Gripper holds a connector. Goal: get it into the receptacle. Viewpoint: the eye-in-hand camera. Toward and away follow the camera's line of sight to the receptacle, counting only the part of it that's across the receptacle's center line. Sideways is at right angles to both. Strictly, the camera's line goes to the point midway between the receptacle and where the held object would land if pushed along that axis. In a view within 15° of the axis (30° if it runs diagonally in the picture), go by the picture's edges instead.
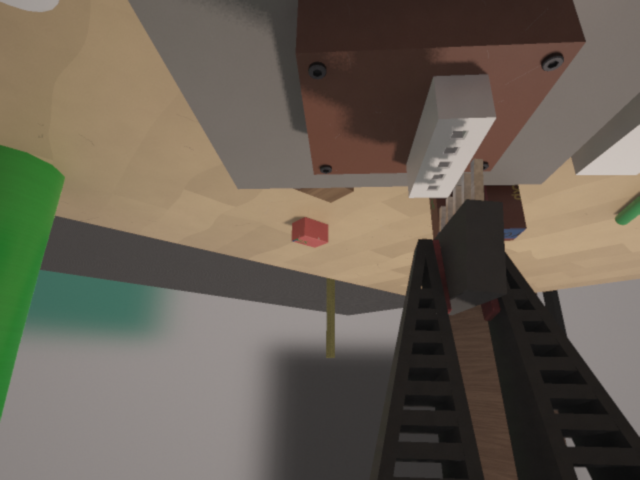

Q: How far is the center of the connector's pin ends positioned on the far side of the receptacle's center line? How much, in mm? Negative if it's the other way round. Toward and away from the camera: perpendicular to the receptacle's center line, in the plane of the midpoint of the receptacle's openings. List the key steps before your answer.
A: Leading end at (458, 187), receptacle at (444, 165)
Gap along the axis ≈ 9.4 mm
Pushed straight in, it lands at (454, 162)
Its miss has a component of 1.4 px nearer to the camera
Scale that way ≈ 1.55 px/mm
Offset = 1.4 / 1.55 = 0.9 mm
Final answer: -0.9
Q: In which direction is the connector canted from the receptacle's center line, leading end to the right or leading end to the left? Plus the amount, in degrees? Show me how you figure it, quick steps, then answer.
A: Leading end at (458, 187)
30 mm back along its center line: (458, 280)
If it were straight, that would be at (470, 280)
The difference has a component of 11.8 px to the left
At about 3.7 px/mm, that's 11.8 / 3.7 = 3.2 mm
Its rear end leans asin(3.2 / 30) = 6° that way, so its leading end points to the right
Final answer: Right, 6 deg
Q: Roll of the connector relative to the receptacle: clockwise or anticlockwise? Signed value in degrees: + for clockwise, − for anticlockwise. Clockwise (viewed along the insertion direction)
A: 1
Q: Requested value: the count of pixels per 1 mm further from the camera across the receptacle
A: 1.5
